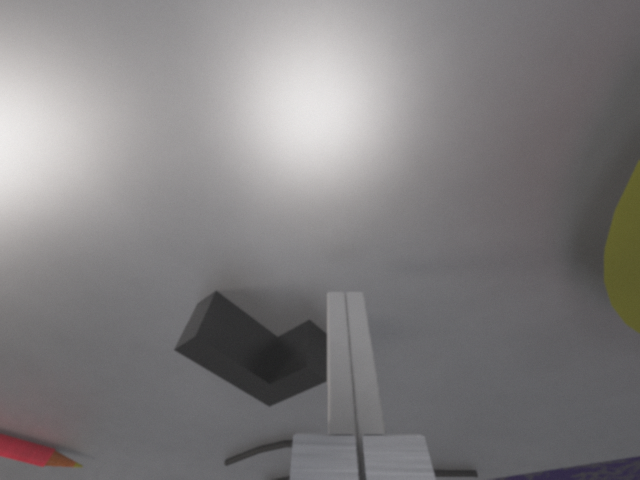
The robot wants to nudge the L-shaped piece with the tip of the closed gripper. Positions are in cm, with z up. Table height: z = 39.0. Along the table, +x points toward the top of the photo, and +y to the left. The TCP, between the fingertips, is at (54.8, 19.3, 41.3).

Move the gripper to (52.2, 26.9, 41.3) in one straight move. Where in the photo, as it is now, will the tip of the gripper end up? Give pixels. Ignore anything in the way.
(210, 330)

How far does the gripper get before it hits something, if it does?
About 6.5 cm
